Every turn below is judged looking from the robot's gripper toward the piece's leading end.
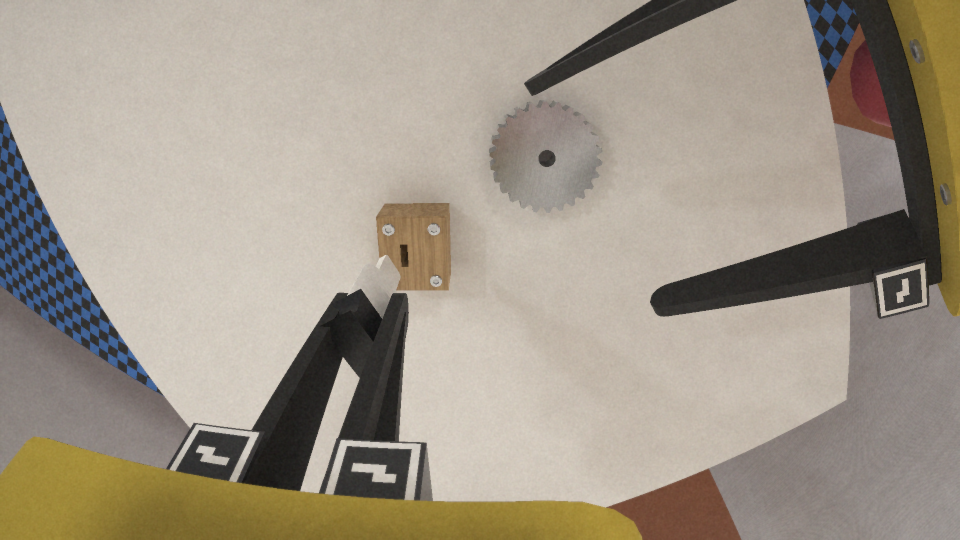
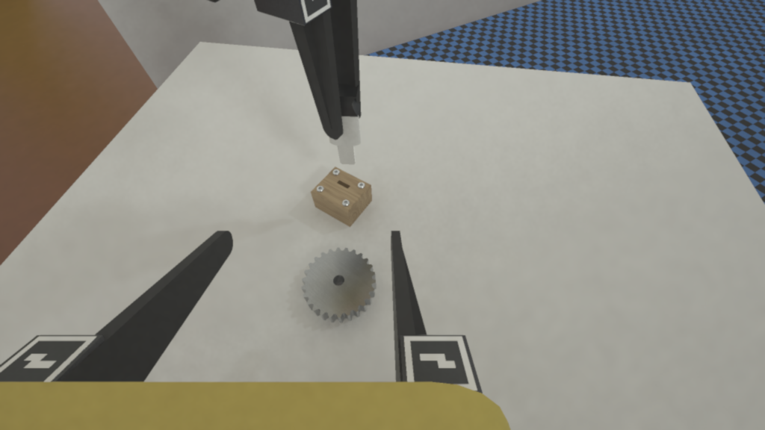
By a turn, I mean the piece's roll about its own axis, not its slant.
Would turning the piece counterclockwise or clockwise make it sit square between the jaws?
clockwise
